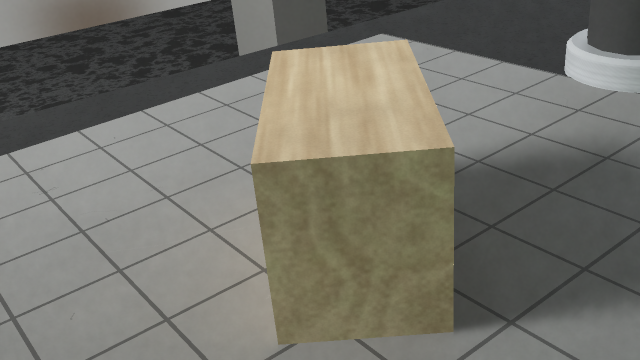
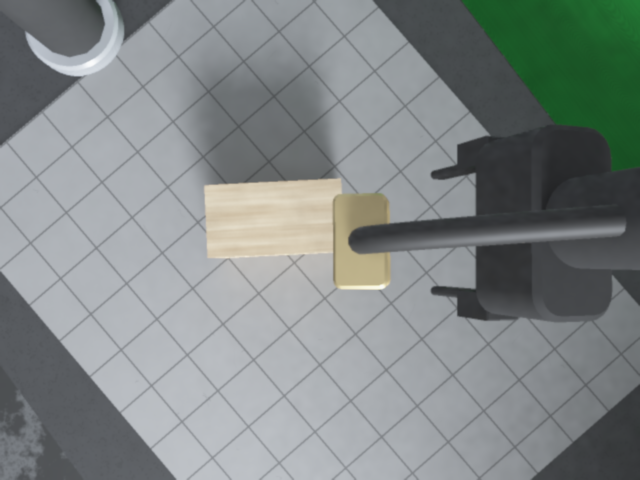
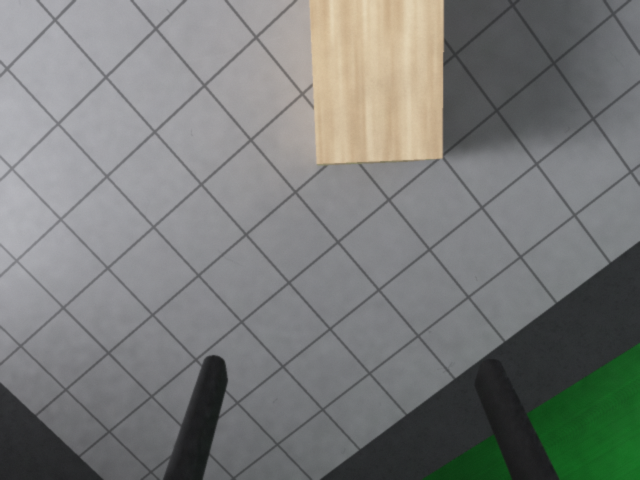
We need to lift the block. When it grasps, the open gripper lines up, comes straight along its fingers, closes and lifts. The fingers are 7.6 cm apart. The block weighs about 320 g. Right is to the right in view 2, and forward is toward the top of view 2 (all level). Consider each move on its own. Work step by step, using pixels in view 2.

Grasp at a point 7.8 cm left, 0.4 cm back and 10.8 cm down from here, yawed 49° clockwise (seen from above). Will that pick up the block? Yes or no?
Open fingertips: [295, 270] and [360, 214]
Their height above the table: 5.5 cm
Way in: clear.
The fingers overlap it by 2.1 cm from their tips.
They meet a corner or a slope.
That's too steep for friction to hold.
Answer: No

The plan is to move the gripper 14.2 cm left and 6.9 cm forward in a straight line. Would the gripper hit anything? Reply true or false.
Path of the gripper's tip: [438, 232] to [239, 137]
Height above the table: 16.3 cm to 16.3 cm
Nothing is in the way.
Answer: false

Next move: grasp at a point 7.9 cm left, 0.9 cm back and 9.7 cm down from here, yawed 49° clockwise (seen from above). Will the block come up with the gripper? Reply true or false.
Open fingertips: [294, 276] and [359, 219]
Their height above the table: 6.6 cm
Way in: clear.
The fingers overlap it by 1.0 cm from their tips.
They meet a corner or a slope.
That's too steep for friction to hold.
Answer: false

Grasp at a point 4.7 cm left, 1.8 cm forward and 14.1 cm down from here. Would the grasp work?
Open fingertips: [360, 260] and [360, 179]
Their height above the table: 2.2 cm
Way in: clear.
Between the pads: nothing. They close 1.1 cm to the side of it.
Answer: No.

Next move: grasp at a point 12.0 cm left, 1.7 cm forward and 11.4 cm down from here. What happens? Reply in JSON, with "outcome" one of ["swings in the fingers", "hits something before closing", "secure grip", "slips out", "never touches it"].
Open fingertips: [281, 261] and [281, 176]
Their height above the table: 4.9 cm
Way in: clear.
The fingers overlap it by 2.8 cm from their tips.
Width at the pads: 6.3 cm
Once gripped, the pads press on it head-on.
Weight: about 320 g
Center of mass: [277, 220]
The pads can hold that.
Answer: {"outcome": "secure grip"}

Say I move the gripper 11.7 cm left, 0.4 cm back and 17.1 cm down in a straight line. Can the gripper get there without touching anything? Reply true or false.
Path of the gripper's tip: [438, 232] to [287, 243]
Height above the table: 16.3 cm to -0.8 cm
After 11.2 cm, a finger hits the block at [341, 194].
Answer: false
